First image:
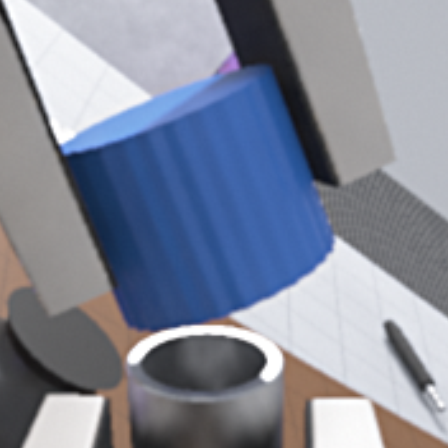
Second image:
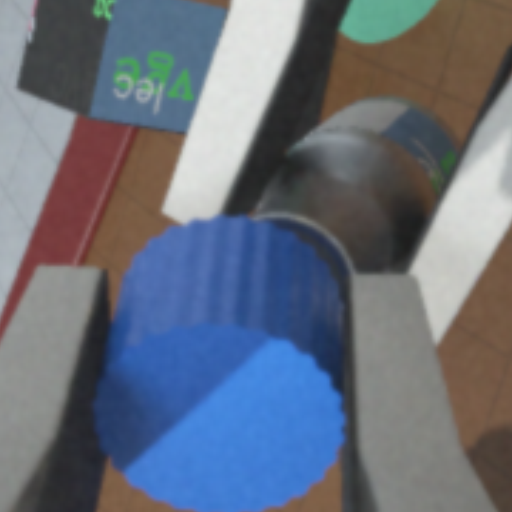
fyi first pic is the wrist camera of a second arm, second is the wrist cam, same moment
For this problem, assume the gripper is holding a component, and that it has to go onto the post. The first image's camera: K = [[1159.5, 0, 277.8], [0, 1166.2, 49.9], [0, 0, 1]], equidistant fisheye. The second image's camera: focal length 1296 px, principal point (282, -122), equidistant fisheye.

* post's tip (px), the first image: (204, 360)
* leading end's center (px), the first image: (229, 279)
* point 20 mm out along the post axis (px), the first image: (200, 192)
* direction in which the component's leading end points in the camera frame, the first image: [0.35, 0.93, 0.11]
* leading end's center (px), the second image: (230, 310)
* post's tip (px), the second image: (283, 285)
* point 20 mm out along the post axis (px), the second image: (222, 348)
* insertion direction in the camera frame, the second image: [0.32, -0.04, 0.95]
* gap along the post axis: 9.4 mm
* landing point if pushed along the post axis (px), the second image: (258, 283)
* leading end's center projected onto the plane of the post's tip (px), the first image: (230, 355)
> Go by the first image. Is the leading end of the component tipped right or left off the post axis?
right
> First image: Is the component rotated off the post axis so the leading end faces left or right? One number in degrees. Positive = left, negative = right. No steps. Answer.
-20
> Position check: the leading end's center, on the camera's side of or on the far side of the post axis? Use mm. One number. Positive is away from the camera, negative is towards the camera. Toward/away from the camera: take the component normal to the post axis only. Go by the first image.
1.1
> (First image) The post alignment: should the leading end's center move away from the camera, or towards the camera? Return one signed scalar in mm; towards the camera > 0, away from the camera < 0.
1.1
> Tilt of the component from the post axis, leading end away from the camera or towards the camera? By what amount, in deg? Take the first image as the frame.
7° towards
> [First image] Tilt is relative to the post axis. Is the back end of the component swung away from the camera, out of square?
Yes
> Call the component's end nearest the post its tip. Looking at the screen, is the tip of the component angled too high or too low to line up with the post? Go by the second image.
Too high
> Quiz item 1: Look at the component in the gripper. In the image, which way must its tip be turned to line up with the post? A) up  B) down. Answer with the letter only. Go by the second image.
B
